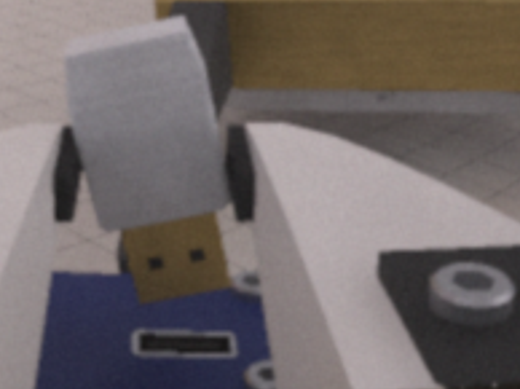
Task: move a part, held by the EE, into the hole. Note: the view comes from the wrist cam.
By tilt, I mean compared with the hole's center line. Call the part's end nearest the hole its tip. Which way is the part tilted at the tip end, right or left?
Right
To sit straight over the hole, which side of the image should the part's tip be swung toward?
Left
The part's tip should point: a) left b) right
a
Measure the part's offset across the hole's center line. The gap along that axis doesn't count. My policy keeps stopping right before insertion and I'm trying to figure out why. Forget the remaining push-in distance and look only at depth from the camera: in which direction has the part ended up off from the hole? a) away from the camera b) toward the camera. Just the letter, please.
a
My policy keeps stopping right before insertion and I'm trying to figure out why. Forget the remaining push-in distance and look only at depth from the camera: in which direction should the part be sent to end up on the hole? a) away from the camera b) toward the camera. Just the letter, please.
b
